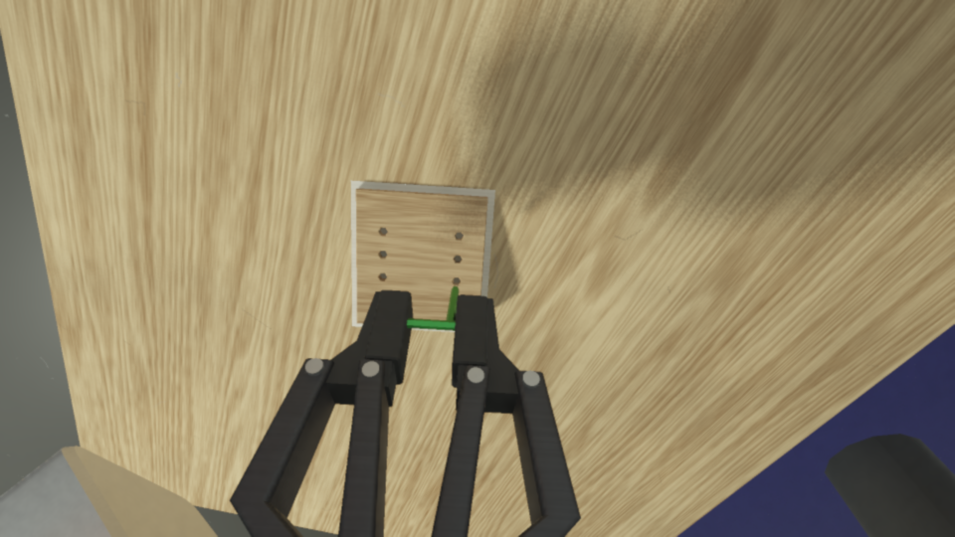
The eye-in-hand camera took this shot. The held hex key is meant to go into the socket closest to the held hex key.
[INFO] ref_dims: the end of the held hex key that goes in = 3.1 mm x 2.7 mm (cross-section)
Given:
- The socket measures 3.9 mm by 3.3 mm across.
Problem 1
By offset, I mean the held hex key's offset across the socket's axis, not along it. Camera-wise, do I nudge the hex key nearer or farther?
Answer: farther
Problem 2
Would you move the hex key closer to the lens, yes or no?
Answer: No
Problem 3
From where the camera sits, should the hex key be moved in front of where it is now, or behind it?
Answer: behind
